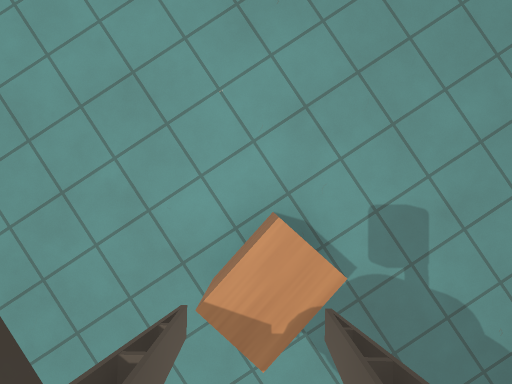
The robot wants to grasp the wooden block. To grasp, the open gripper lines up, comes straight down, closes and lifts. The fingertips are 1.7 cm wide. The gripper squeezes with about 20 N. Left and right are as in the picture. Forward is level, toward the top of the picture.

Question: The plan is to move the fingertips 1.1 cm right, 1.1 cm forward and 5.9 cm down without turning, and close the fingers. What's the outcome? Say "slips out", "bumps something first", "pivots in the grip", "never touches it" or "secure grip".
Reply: bumps something first

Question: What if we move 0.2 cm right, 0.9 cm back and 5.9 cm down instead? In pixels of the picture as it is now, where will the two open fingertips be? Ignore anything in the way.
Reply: [209, 299] and [309, 302]

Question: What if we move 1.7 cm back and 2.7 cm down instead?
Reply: [197, 330] and [315, 332]

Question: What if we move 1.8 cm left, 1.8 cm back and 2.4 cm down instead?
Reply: [166, 334] and [286, 337]
